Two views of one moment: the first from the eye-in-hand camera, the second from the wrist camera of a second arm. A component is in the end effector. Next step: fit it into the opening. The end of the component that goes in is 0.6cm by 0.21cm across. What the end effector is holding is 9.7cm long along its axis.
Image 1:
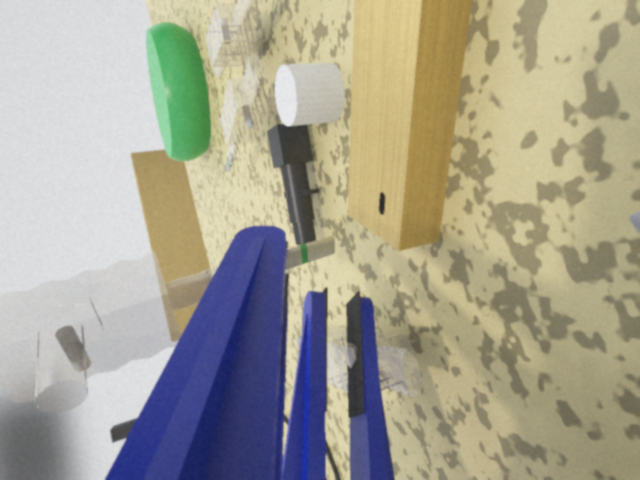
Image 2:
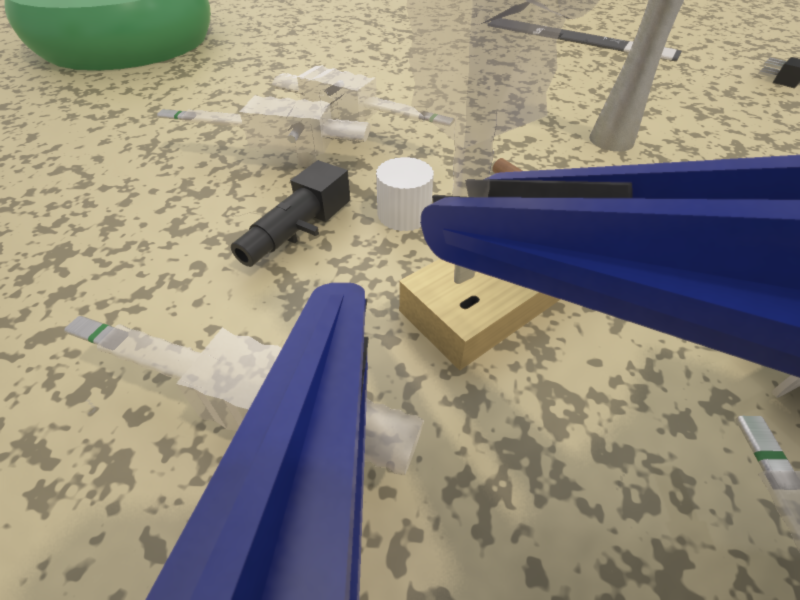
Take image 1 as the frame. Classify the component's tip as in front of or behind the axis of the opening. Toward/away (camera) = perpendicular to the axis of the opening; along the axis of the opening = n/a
behind
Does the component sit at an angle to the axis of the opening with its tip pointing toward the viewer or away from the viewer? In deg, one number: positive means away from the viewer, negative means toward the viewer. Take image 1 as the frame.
-2
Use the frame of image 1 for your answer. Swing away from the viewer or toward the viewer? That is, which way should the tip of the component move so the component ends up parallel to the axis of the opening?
away
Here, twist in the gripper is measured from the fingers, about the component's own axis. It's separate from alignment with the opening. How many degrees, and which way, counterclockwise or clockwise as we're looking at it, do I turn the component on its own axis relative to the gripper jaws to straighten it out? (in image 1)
9 degrees counterclockwise
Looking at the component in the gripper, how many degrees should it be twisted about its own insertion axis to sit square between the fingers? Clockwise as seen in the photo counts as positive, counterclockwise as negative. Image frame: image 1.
-9°
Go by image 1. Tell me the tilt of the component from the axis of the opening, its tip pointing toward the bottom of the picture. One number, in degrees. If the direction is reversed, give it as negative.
-5
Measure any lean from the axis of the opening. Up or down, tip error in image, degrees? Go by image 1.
Up 5°
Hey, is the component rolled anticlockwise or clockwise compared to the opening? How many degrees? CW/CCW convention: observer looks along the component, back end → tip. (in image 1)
9 deg clockwise
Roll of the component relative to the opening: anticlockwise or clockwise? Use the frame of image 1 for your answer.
clockwise
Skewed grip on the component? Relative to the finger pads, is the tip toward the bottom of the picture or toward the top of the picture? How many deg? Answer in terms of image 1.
6 deg up
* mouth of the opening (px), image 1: [382, 203]
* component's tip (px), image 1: [333, 244]
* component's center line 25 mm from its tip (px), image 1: [246, 272]
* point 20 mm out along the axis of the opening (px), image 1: [319, 215]
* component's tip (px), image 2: [464, 278]
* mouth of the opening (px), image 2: [469, 302]
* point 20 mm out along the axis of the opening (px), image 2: [479, 250]
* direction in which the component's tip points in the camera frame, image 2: [0.07, 0.62, 0.78]
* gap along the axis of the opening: 17.4 mm
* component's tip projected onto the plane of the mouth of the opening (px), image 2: [457, 321]
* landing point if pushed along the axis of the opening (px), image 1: [386, 232]
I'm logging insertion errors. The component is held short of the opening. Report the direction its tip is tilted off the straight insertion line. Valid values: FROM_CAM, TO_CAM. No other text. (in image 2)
FROM_CAM
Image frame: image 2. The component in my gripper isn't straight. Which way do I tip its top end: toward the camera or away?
Away from the camera.
